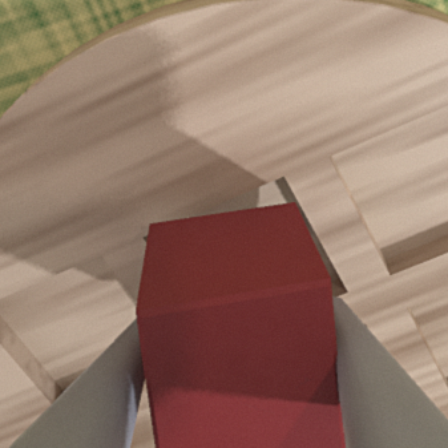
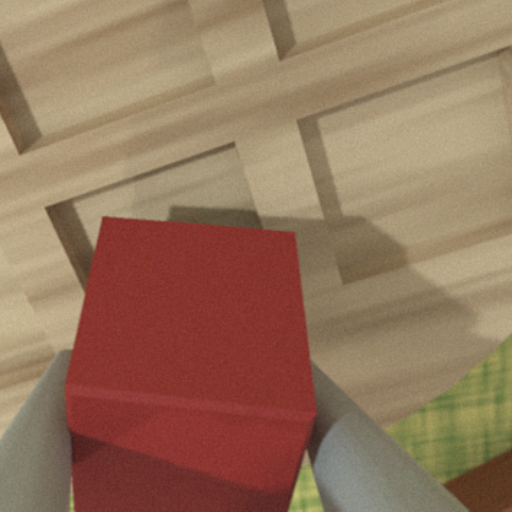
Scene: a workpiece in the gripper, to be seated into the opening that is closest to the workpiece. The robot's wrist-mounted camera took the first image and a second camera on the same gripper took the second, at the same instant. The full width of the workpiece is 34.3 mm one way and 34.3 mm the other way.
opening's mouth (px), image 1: [248, 265]
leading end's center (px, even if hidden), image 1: [231, 278]
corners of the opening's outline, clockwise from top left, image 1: [142, 237], [284, 176], [348, 292], [216, 345]
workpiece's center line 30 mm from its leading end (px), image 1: [241, 354]
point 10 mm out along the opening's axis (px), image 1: [247, 293]
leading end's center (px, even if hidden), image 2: [191, 287]
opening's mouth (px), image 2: [169, 256]
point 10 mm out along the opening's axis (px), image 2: [174, 284]
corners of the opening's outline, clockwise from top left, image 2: [43, 207], [234, 141], [287, 302], [114, 355]
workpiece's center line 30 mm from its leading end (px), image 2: [183, 421]
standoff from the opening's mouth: 7.3 mm
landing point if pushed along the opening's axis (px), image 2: [187, 267]
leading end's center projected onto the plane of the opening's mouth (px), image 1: [232, 258]
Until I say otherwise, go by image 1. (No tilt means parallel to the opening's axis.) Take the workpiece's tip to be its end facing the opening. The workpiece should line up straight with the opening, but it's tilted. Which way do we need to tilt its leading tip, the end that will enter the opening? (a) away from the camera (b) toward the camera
b
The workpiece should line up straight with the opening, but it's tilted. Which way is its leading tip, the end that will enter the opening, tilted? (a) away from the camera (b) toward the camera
a
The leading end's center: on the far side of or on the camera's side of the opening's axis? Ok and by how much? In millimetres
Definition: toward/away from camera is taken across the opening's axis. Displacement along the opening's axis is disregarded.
camera's side, 2.1 mm
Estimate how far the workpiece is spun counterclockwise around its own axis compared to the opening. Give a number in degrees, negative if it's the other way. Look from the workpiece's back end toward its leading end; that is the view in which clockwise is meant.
-21
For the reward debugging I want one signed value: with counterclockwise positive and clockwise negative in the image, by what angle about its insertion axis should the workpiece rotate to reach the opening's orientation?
21°
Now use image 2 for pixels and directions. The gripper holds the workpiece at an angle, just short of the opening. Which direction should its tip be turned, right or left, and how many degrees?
Left, 10 degrees
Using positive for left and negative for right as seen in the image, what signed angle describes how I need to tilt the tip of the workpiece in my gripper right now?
10°
